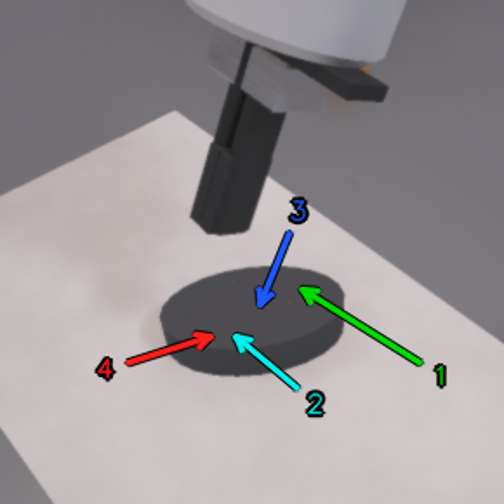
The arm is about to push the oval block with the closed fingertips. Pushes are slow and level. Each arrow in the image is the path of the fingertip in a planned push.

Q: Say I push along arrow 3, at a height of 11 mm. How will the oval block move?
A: It slides along with almost no turn.
